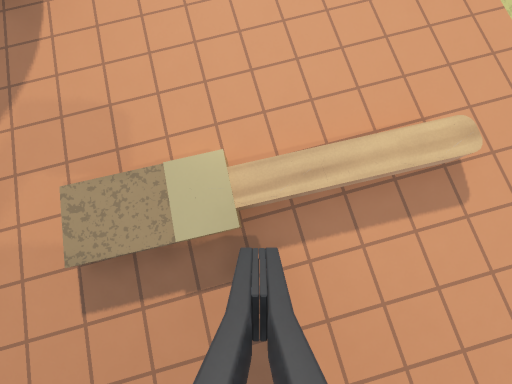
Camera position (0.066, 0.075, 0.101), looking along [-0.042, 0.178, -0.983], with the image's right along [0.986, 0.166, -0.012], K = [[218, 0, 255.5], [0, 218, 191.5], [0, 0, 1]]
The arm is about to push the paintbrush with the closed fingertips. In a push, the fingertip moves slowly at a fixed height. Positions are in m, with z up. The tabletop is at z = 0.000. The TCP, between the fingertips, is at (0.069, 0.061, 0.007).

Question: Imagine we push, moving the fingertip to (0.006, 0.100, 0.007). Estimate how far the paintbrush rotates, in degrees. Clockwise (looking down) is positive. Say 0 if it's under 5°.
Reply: 26

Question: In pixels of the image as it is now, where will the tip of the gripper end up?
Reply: (137, 155)
